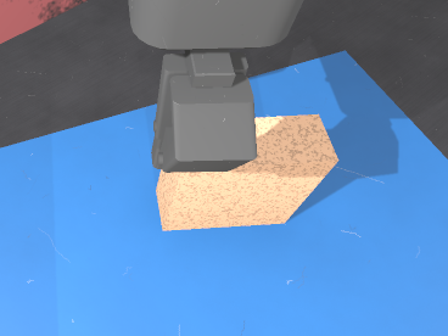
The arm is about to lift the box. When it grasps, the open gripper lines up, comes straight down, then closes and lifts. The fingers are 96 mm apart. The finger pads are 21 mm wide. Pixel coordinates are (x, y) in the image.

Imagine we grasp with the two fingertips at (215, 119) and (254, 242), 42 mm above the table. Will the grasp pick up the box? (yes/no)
yes
